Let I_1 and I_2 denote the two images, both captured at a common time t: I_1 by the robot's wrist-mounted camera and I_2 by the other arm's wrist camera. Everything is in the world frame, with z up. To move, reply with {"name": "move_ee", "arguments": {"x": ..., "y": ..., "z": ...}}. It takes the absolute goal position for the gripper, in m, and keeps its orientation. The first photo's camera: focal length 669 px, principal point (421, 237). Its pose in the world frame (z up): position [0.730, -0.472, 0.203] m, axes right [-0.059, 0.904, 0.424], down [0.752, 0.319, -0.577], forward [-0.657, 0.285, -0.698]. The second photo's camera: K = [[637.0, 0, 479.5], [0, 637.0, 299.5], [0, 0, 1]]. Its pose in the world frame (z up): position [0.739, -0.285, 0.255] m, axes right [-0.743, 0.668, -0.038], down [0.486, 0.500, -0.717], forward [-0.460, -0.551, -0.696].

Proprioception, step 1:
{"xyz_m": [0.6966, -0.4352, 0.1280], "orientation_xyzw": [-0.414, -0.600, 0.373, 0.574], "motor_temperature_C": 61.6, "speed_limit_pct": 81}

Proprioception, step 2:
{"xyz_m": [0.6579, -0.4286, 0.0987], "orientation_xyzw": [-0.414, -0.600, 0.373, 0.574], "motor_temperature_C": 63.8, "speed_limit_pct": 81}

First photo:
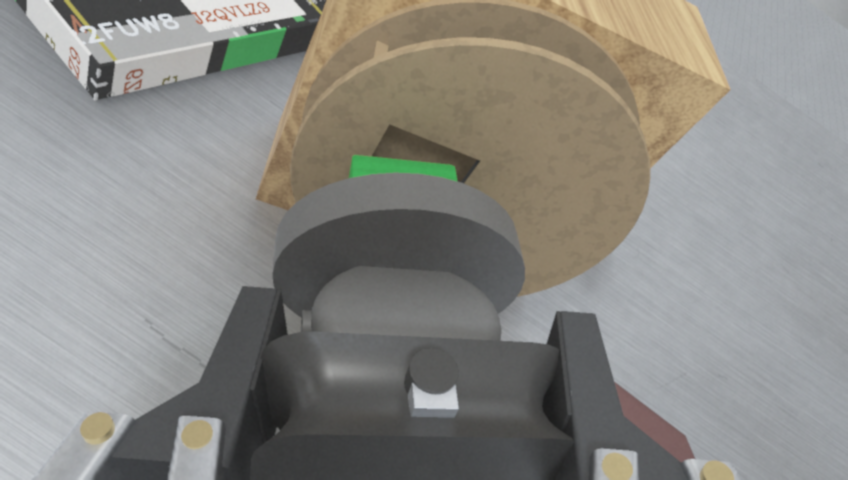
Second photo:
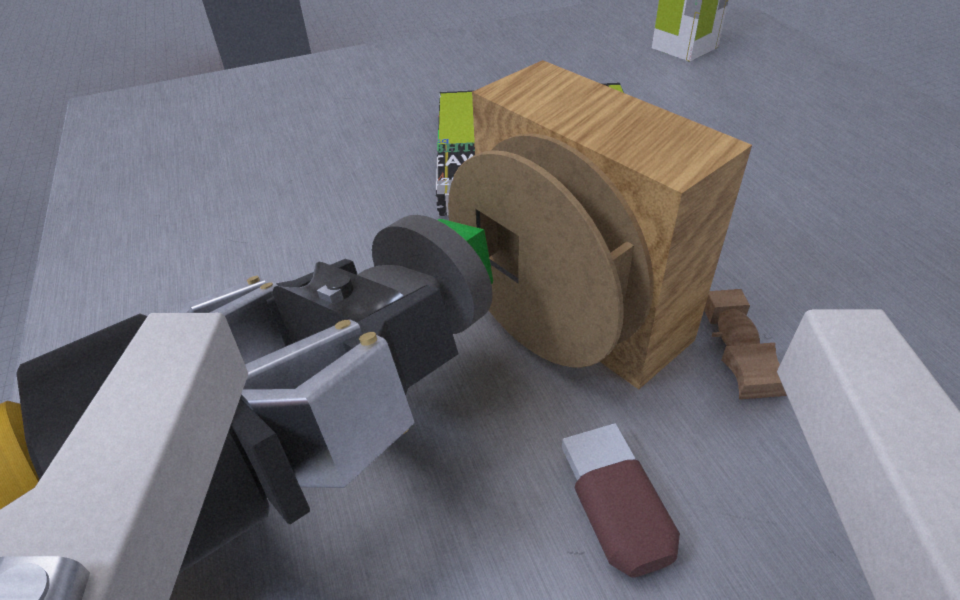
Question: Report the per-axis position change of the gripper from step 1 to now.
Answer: [-0.0387, 0.0066, -0.0293]
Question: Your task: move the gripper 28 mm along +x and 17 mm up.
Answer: {"name": "move_ee", "arguments": {"x": 0.6859, "y": -0.4286, "z": 0.1157}}
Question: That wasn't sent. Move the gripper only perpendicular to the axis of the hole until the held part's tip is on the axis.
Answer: {"name": "move_ee", "arguments": {"x": 0.6579, "y": -0.4234, "z": 0.0970}}
